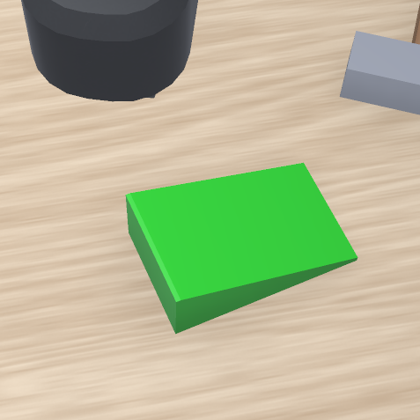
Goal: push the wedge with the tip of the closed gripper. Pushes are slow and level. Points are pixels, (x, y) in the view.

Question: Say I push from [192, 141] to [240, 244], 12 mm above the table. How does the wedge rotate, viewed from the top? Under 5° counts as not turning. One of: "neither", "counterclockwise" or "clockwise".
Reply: clockwise
